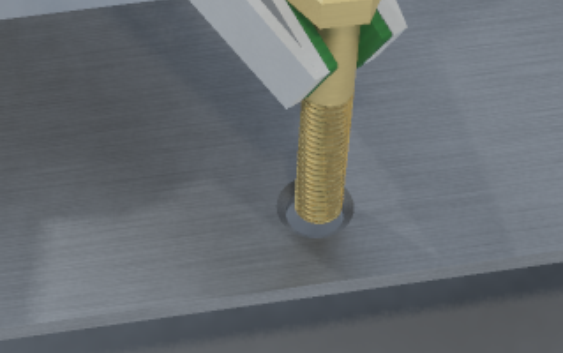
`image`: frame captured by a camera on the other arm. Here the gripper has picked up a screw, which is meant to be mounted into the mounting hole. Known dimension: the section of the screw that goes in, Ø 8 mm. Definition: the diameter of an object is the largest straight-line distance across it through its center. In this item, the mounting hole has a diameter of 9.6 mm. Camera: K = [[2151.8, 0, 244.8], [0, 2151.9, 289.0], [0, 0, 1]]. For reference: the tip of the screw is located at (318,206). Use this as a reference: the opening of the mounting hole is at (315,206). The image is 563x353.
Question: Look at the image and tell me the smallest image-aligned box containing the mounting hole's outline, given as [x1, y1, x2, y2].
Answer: [285, 183, 344, 230]

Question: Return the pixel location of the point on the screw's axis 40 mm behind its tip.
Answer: (332,36)

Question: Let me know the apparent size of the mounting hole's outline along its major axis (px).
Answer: 59 px

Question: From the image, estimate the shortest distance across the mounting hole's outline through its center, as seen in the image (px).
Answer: 47 px

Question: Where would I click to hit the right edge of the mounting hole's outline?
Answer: (344,208)

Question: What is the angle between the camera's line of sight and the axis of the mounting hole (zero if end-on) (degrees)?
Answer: 36°

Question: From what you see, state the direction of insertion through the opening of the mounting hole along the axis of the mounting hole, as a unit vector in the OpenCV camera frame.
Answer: [0.00, 0.56, 0.83]

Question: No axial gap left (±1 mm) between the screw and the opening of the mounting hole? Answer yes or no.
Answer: yes

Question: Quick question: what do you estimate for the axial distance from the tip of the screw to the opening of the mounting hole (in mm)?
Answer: 0.3 mm

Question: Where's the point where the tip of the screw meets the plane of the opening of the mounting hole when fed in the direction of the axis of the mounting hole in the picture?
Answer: (318,207)

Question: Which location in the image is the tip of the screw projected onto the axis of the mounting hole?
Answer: (315,205)

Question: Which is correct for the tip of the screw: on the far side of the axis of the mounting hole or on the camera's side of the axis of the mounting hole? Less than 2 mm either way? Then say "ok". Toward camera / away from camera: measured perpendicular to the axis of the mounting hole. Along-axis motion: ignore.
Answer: ok

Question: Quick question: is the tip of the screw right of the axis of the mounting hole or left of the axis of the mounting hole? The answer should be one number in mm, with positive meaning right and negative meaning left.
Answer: 0.5

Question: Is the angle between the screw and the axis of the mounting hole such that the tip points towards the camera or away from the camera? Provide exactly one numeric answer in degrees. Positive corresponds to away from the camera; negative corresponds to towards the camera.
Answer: -2

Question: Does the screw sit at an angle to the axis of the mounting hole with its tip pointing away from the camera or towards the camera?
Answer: towards

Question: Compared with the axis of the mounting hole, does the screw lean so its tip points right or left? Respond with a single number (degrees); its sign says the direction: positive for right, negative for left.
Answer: -1

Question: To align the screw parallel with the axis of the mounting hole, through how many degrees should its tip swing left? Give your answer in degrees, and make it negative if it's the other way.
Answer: -1
